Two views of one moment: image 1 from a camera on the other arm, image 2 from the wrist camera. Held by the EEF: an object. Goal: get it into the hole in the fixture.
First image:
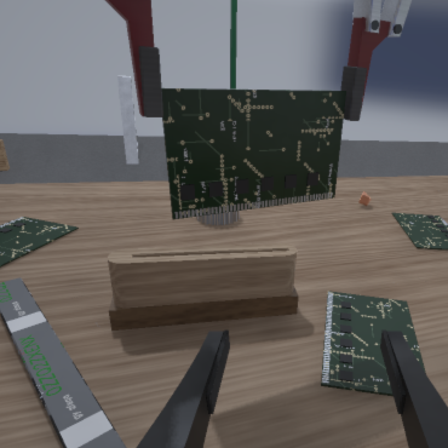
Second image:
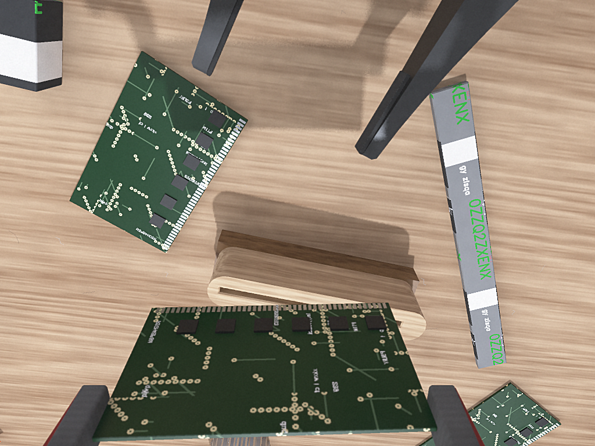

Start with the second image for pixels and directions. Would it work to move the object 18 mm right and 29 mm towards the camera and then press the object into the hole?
Not yet. That move goes the wrong way. Swing the object's tail end 2° left, pivoting on its leading end. Roll it 13° clockwise, as seen from its tail end. Shift the object 18 mm right and 29 mm away from the camera. Then slide it straight in.
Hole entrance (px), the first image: (214, 252)
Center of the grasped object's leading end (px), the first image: (261, 207)
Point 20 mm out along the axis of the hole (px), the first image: (213, 223)
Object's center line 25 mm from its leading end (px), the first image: (262, 162)
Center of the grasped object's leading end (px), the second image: (271, 306)
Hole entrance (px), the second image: (312, 307)
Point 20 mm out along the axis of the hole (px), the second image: (313, 333)
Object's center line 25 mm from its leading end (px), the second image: (269, 348)
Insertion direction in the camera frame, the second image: [0.00, -0.42, 0.91]
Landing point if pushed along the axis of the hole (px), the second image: (275, 257)
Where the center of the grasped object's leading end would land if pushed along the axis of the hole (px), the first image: (258, 269)
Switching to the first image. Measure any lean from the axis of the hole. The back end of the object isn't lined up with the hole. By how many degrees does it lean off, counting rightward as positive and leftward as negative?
-2°
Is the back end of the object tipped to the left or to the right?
left
